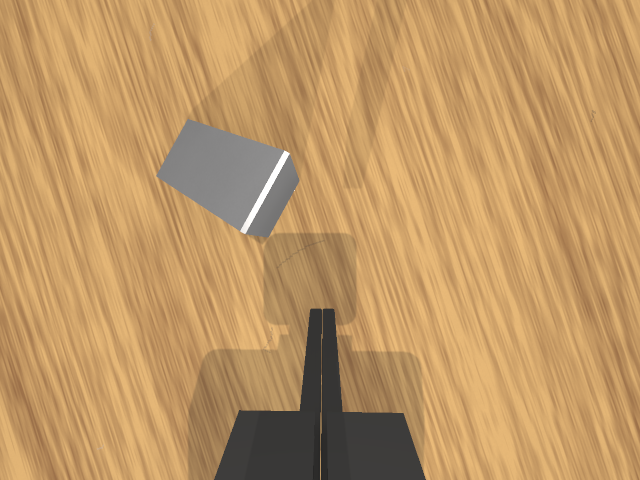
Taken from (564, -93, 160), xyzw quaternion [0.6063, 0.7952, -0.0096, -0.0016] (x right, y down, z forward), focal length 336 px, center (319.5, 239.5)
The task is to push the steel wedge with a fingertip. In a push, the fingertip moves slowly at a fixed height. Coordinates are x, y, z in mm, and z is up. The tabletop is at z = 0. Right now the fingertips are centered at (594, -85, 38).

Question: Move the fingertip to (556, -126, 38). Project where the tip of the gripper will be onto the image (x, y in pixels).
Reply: (241, 200)

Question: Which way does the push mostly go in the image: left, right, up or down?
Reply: up

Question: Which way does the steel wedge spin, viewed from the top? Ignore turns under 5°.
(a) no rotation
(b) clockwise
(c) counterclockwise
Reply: a
